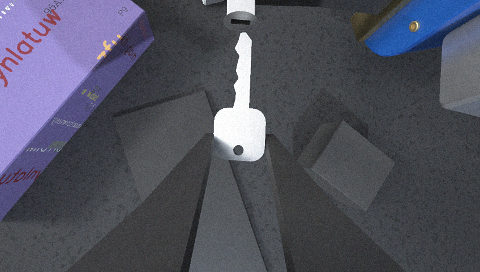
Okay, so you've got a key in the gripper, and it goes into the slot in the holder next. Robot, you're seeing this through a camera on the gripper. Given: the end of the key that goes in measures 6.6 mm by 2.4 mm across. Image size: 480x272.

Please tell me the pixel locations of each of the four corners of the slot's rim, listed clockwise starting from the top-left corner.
[231, 18], [250, 20], [249, 25], [230, 23]
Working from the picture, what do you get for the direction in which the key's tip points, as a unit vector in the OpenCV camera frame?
[0.04, -1.00, -0.02]
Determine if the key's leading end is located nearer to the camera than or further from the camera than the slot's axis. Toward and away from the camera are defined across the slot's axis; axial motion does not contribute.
further
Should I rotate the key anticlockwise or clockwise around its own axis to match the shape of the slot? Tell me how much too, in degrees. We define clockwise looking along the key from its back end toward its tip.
17° clockwise
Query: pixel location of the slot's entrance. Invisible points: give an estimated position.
[240, 22]
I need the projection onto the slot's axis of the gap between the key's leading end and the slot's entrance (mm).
2
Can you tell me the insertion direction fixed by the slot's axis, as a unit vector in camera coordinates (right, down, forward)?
[0.01, -0.99, 0.16]
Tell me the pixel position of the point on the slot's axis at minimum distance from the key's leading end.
[240, 27]
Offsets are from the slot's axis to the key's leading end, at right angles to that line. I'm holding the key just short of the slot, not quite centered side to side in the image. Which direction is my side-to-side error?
Rightward.
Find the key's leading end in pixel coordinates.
[243, 33]
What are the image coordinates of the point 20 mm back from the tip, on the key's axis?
[241, 87]
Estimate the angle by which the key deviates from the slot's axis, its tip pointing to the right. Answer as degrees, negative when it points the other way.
+2
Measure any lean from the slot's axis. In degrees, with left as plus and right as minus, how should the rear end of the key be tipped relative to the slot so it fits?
-2°
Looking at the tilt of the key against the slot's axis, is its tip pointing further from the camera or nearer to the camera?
nearer
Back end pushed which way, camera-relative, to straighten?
Toward the camera.
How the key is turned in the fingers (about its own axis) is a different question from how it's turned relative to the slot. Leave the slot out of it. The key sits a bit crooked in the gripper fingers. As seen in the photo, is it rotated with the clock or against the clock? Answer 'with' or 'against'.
against
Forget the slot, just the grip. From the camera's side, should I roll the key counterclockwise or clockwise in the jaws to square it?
clockwise
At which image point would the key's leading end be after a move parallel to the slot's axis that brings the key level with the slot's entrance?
[243, 28]
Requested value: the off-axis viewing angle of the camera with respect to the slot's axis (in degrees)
57
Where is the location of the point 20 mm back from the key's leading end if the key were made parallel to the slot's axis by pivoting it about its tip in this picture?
[243, 84]
